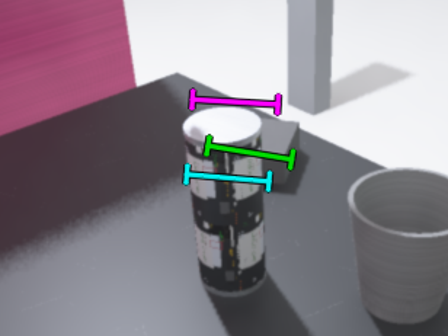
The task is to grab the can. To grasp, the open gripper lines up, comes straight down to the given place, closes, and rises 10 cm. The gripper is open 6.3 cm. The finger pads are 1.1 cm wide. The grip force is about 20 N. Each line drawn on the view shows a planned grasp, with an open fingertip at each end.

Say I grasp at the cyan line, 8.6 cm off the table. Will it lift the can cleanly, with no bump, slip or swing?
Yes
